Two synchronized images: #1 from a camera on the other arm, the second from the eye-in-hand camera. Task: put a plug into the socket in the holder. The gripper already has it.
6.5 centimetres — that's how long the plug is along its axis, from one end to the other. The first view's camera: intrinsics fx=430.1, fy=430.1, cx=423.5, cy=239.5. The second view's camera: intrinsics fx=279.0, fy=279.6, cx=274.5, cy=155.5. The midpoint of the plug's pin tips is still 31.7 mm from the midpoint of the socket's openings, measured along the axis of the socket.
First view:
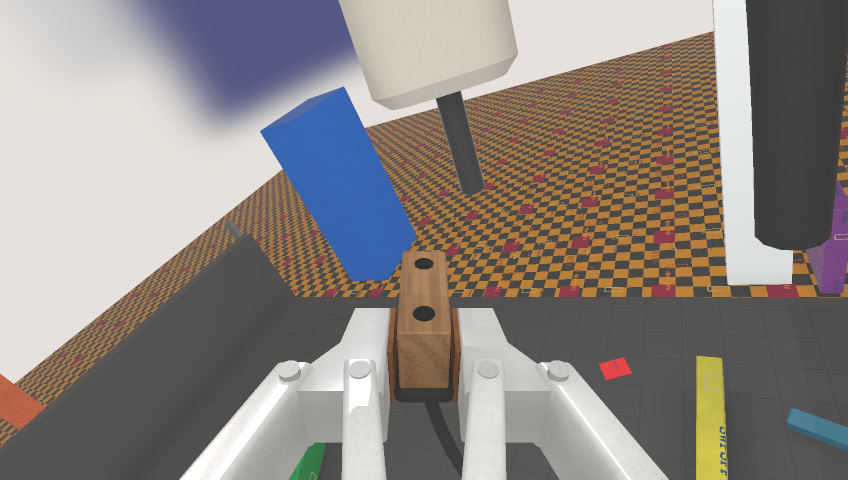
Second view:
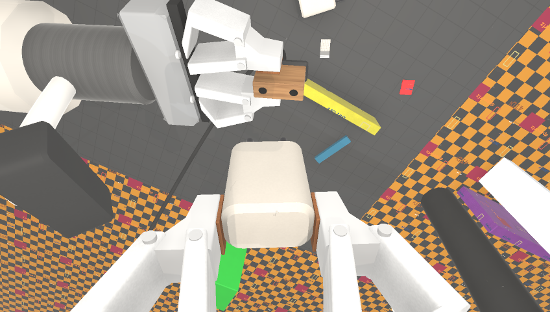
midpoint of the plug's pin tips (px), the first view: [470, 176]
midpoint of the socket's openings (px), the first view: [424, 286]
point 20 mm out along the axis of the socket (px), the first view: [424, 218]
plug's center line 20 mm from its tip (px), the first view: [443, 75]
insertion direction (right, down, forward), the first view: [0.00, 0.83, 0.56]
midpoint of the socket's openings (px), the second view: [278, 91]
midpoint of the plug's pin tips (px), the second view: [266, 140]
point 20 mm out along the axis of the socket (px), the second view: [273, 114]
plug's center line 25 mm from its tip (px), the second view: [267, 167]
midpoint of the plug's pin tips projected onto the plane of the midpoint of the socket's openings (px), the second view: [273, 103]
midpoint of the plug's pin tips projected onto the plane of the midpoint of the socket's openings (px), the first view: [462, 294]

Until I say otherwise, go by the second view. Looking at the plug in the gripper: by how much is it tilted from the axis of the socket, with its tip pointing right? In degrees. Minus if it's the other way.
-6

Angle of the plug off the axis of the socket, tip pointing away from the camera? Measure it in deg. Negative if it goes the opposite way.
18

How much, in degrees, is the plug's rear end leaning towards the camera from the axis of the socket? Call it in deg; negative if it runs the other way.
18

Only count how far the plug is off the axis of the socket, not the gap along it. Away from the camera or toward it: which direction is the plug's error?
Away from the camera.

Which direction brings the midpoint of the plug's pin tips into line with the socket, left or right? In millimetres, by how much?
1.4 mm right

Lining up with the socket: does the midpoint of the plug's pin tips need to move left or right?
right

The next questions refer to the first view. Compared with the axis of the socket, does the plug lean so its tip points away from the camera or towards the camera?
towards

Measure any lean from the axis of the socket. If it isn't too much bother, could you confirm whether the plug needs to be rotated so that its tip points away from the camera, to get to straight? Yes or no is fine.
Yes
